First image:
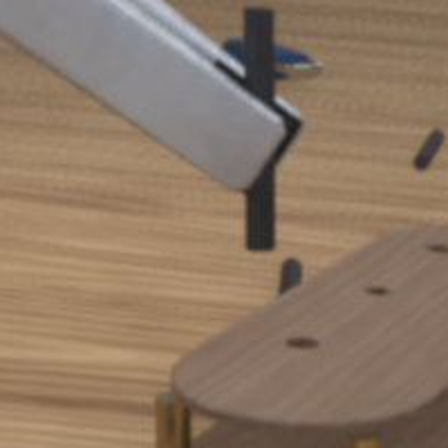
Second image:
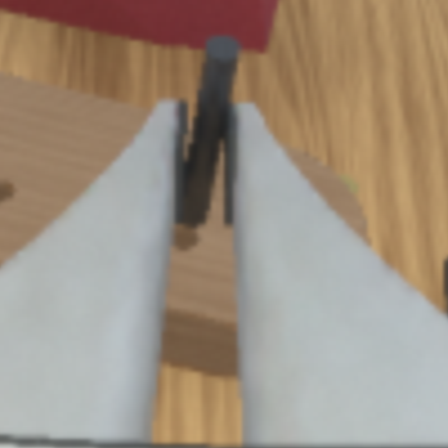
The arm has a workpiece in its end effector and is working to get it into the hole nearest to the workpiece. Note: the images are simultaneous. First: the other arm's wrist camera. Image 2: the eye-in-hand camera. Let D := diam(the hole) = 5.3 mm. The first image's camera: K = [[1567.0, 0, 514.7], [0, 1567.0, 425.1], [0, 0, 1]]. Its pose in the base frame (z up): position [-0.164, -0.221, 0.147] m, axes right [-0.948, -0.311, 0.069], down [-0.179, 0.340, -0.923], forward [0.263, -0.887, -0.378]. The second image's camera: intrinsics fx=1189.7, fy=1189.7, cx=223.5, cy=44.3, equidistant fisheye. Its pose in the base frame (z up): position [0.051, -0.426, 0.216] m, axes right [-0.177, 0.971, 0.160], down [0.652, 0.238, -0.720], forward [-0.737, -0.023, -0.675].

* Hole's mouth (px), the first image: (302, 343)
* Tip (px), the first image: (260, 248)
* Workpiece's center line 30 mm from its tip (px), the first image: (259, 45)
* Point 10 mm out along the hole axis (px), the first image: (303, 281)
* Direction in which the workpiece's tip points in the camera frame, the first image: [-0.05, 0.94, 0.35]
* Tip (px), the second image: (192, 215)
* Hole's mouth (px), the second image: (182, 236)
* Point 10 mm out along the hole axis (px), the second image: (191, 198)
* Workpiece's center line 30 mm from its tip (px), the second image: (218, 75)
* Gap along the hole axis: 14 mm
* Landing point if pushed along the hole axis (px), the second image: (180, 271)
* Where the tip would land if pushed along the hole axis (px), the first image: (259, 337)
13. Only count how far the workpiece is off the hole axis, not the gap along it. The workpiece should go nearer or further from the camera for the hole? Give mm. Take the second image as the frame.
Further, 7 mm.
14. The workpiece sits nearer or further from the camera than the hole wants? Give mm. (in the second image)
Nearer, 7 mm.
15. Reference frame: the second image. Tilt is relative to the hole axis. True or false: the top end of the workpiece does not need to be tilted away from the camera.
False
